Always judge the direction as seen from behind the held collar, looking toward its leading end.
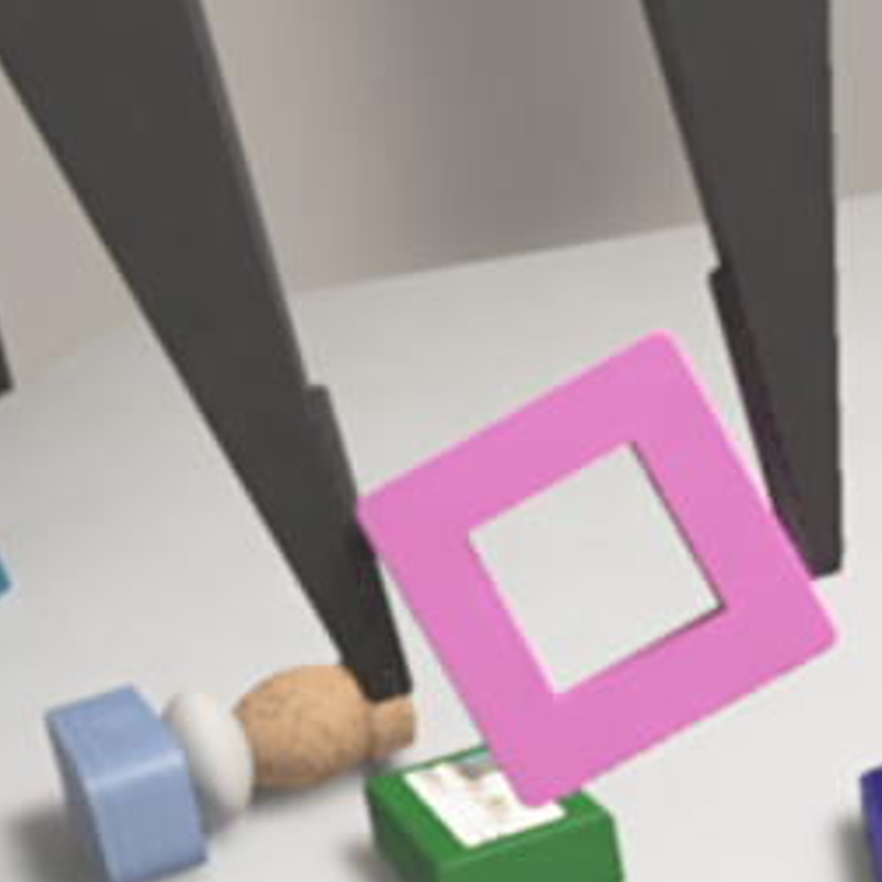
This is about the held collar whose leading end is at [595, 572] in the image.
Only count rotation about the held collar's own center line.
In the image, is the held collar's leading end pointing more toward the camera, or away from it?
Toward
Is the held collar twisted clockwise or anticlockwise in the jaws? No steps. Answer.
Clockwise
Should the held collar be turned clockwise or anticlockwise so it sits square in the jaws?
Anticlockwise
